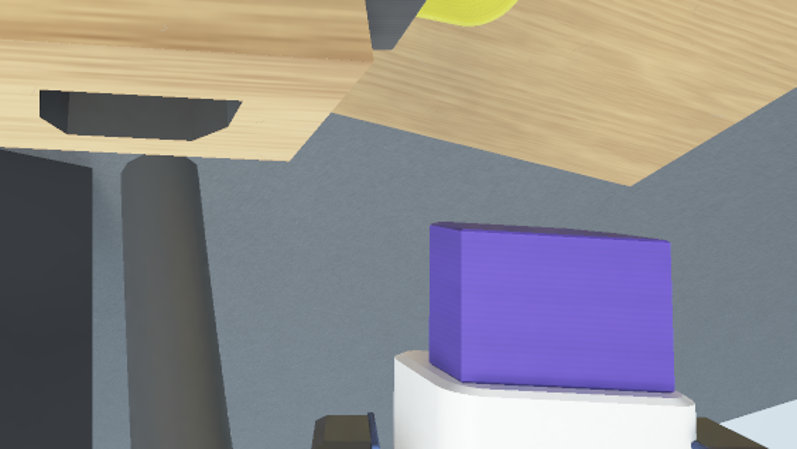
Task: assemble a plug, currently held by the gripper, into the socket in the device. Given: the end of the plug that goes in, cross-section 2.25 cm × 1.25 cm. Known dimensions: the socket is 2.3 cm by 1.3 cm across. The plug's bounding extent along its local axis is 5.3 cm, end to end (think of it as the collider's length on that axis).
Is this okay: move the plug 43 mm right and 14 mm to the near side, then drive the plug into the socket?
Not yet. That move goes the wrong way. Swing the plug's back end 7.5 degrees right and 18.6 degrees to the near side, pivoting on its leading end. Twist it 2.3 degrees clockwise, as seen from its back end. Move the plug 43 mm left and 14 mm to the near side. Then push it straight in.
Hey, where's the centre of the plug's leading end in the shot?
[532, 229]
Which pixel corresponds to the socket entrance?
[135, 117]
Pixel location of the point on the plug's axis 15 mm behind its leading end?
[533, 366]
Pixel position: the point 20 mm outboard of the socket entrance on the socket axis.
[134, 288]
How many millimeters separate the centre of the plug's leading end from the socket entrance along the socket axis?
12 mm
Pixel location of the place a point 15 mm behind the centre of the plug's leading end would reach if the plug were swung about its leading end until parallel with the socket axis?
[564, 370]
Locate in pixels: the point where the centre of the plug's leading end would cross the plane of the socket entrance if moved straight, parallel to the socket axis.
[509, 128]
